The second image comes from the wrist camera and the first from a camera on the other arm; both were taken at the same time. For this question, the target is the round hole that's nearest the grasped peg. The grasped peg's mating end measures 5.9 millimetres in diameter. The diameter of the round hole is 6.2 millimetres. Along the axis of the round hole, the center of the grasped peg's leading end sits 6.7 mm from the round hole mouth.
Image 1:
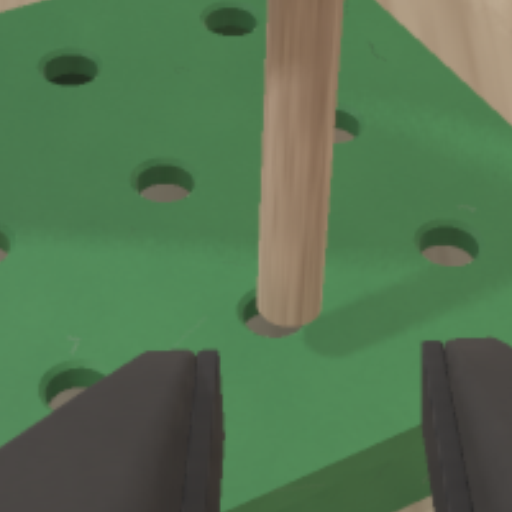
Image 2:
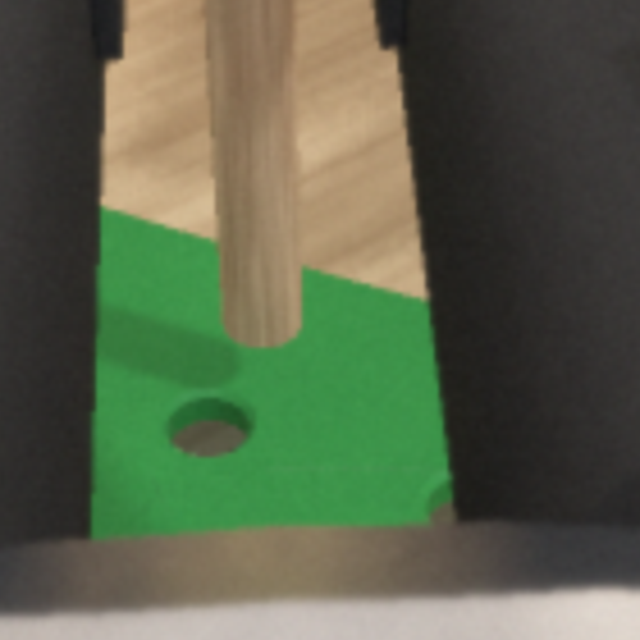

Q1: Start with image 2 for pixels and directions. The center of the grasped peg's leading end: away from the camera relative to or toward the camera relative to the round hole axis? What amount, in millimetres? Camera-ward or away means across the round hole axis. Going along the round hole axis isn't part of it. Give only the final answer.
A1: Away, 4 mm

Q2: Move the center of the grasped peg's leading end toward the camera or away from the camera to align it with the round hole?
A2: Toward

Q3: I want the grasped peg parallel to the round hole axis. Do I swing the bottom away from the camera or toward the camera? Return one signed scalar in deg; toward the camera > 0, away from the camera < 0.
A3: 0.0

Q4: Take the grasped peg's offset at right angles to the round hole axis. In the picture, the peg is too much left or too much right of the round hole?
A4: Too much right

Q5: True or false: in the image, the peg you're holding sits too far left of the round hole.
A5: False

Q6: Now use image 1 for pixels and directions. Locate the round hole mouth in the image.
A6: (274, 310)

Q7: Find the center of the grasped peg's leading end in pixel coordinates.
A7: (289, 304)

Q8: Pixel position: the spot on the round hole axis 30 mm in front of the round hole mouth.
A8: (286, 56)

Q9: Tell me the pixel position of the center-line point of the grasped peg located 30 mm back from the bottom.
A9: (304, 31)

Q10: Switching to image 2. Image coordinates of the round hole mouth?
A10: (207, 422)

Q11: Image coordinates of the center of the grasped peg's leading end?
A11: (262, 320)

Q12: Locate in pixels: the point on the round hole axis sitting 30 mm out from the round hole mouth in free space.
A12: (185, 113)

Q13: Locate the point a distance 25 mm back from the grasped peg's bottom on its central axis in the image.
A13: (251, 53)

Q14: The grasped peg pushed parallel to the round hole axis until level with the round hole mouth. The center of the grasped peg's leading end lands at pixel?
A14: (265, 381)

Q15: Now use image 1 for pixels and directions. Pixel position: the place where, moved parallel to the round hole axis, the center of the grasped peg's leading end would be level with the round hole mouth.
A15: (286, 355)
